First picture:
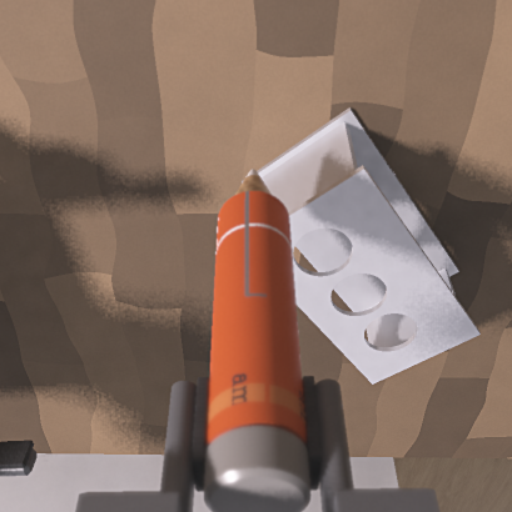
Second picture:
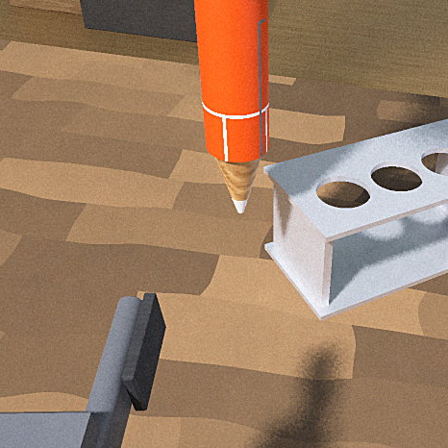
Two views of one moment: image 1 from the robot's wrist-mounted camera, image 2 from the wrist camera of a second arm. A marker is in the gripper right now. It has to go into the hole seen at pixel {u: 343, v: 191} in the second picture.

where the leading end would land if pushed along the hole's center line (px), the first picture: (253, 165)
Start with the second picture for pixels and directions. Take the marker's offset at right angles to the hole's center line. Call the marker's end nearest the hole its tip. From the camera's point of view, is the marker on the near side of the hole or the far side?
The near side.
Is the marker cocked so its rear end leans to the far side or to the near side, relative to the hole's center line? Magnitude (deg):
0°
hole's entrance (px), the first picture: (322, 253)
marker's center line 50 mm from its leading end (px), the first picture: (254, 293)
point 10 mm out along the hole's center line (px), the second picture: (345, 165)
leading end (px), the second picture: (240, 211)
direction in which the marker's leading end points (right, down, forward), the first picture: [-0.01, -0.74, 0.67]
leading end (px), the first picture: (253, 172)
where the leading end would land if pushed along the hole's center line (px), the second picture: (241, 219)
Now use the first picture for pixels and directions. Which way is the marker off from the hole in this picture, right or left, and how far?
Left, 18 mm
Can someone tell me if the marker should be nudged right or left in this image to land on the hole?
It should be nudged right.
